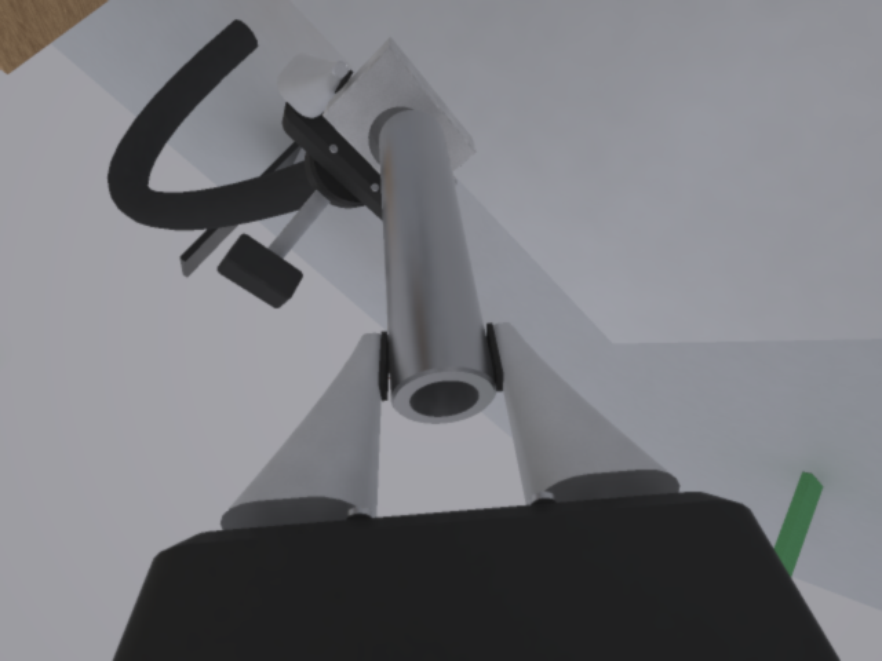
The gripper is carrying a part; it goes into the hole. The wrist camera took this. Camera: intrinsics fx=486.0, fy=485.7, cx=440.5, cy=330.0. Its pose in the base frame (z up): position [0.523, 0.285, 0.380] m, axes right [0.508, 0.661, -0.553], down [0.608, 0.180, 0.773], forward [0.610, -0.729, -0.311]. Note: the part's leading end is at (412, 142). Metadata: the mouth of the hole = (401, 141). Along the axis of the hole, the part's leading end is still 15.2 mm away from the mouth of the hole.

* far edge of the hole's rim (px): (401, 173)
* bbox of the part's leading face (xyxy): [379, 110, 445, 171]
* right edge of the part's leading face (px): (445, 141)
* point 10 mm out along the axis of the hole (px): (401, 148)
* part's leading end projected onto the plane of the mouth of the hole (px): (412, 131)
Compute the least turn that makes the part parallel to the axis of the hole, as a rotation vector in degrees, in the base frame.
[-4, -8, 8]
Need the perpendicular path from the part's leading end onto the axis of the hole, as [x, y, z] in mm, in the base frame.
[1.1, -4.8, 5.0]
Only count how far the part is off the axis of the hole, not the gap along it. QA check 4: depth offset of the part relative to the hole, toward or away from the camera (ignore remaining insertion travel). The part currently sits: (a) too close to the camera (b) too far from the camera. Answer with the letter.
a
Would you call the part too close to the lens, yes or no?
Yes
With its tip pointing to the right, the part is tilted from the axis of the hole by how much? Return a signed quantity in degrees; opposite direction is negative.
-3
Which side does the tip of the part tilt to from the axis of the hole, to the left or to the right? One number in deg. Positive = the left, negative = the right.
3
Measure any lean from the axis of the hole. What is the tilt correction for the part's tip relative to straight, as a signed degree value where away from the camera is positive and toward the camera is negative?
+12°
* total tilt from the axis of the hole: 12°
